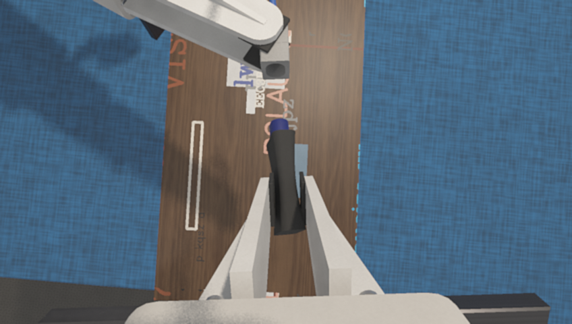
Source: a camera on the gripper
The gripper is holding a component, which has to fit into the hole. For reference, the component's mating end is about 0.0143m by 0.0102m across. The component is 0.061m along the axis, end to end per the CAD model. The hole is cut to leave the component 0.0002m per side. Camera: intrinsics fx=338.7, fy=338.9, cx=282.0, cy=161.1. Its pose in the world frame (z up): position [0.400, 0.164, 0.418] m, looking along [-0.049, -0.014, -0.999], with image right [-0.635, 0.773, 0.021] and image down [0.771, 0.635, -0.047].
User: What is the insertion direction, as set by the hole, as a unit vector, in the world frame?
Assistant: [-0.74, -0.64, -0.22]
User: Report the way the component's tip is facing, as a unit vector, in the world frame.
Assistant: [-0.69, -0.68, -0.23]
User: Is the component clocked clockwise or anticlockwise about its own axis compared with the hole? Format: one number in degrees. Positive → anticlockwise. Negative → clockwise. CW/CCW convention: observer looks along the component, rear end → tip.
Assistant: -13
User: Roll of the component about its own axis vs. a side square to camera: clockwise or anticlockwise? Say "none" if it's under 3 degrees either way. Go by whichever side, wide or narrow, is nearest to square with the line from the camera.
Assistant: clockwise
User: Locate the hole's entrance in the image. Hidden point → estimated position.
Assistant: [275, 70]
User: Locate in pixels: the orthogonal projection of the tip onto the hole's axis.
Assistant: [276, 112]
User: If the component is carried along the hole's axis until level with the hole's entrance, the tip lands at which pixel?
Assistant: [277, 84]
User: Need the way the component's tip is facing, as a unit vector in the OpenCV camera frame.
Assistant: [-0.09, -0.96, 0.28]
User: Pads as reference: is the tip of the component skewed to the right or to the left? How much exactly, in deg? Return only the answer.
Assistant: 4 degrees left
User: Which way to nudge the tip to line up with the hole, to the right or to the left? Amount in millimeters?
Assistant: 0.7 mm left
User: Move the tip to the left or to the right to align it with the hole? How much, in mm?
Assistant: 0.7 mm left
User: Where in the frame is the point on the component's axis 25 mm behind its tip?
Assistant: [282, 165]
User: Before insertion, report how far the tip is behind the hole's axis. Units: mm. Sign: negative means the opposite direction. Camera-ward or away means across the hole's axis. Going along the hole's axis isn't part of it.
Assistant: 15.3
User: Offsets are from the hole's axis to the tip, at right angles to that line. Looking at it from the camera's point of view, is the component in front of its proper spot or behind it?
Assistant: behind
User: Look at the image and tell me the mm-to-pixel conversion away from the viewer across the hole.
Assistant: 1.0
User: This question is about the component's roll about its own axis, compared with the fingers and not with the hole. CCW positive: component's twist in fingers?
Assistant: -13°
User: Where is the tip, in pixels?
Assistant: [278, 123]
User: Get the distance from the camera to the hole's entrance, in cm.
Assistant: 19.1 cm
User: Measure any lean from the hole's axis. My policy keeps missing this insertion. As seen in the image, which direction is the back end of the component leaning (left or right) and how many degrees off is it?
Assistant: Right, 3 degrees
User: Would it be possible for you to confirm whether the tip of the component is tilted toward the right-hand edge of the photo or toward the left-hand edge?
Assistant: It is tilted toward the left-hand edge.
